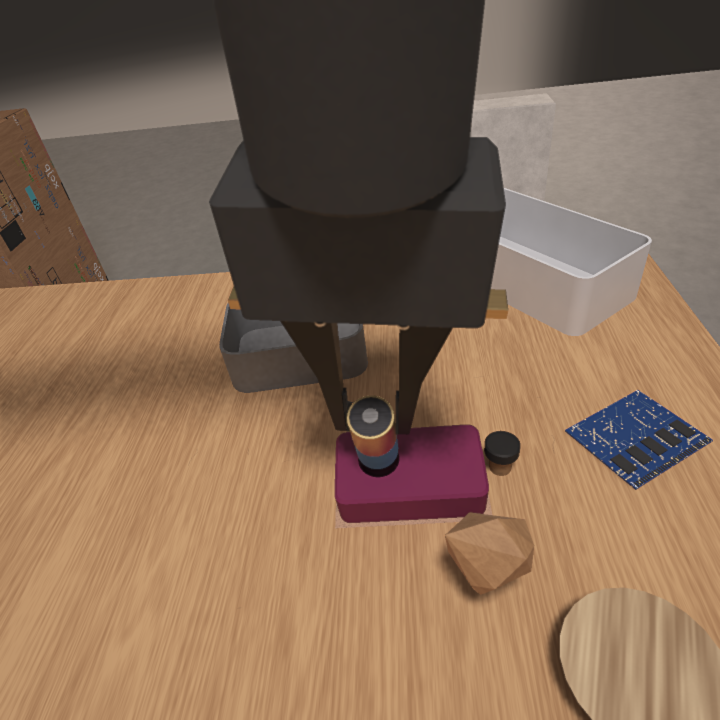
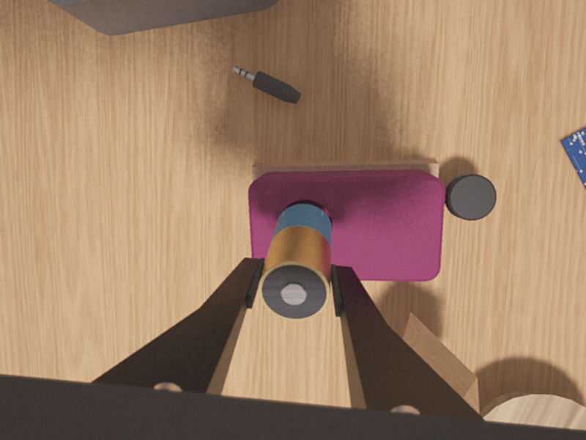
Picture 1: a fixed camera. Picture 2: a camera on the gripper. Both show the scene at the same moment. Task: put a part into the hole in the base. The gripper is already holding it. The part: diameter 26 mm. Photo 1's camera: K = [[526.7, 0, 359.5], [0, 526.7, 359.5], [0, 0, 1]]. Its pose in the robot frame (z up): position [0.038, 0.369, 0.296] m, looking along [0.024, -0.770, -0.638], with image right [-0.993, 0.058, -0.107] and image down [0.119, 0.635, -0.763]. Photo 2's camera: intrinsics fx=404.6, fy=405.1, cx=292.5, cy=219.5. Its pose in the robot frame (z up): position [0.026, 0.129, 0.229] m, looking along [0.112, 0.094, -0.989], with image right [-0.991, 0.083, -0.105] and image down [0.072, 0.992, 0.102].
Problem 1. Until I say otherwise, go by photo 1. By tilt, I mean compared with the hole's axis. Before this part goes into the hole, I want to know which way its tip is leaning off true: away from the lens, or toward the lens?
Away from the lens
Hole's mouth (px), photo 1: (378, 458)
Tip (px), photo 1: (377, 449)
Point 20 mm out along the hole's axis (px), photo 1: (376, 441)
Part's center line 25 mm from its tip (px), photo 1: (374, 434)
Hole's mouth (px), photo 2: (305, 225)
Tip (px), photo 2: (303, 229)
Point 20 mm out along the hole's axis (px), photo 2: (302, 237)
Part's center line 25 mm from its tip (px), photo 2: (299, 256)
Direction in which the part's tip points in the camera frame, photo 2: [0.10, -0.43, 0.90]
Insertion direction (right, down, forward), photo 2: [0.10, -0.24, 0.97]
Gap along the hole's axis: 9.9 mm
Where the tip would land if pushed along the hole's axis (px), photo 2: (305, 224)
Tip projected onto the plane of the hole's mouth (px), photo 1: (378, 457)
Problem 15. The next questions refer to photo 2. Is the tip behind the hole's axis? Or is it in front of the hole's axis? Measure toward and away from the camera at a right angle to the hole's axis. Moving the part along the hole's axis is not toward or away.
In front
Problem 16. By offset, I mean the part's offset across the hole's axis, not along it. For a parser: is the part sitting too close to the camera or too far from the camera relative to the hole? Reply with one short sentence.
It is too close to the camera.
